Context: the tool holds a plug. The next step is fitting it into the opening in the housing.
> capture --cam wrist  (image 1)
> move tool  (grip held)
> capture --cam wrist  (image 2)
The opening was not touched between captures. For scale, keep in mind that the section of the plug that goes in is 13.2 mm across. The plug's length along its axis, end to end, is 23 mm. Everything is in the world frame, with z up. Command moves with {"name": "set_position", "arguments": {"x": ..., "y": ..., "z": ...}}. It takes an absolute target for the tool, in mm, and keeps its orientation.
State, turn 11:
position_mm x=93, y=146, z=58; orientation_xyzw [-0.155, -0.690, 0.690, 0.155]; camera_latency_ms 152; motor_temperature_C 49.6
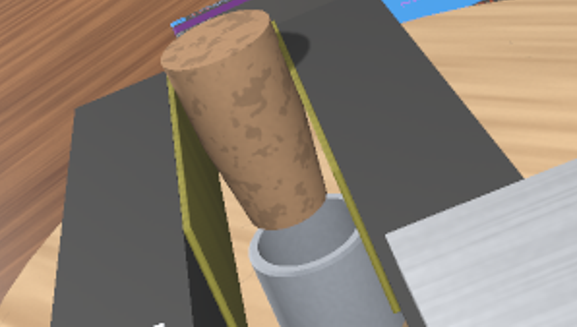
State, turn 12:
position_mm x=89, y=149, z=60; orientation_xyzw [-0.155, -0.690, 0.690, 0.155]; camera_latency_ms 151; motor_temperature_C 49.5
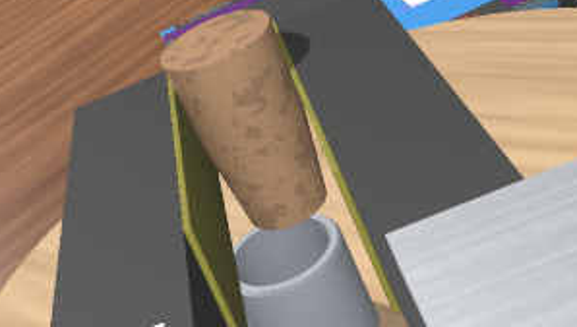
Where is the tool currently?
x=89, y=149, z=60
